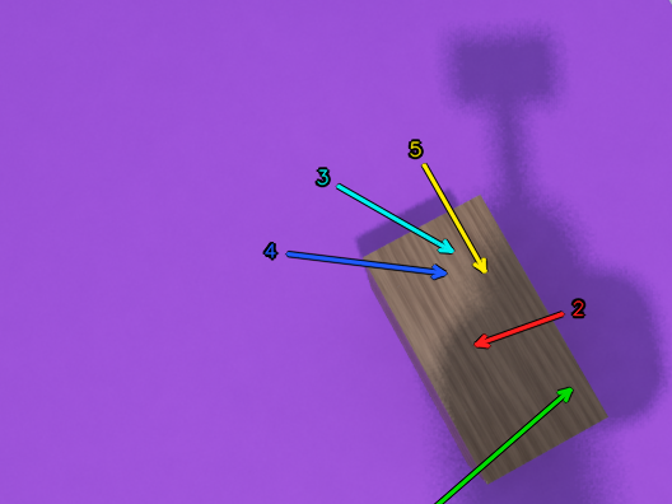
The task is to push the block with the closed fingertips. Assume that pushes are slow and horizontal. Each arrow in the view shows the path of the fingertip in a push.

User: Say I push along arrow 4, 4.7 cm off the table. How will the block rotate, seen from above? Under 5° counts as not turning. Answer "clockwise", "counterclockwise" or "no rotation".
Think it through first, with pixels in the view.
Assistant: The push goes from [288, 254] to [444, 273].
In the view, it goes mostly right.
The center of mass is at [473, 344].
The push's line passes above the center of mass.
Pushing right, above the center of mass, turns it clockwise.
Answer: clockwise
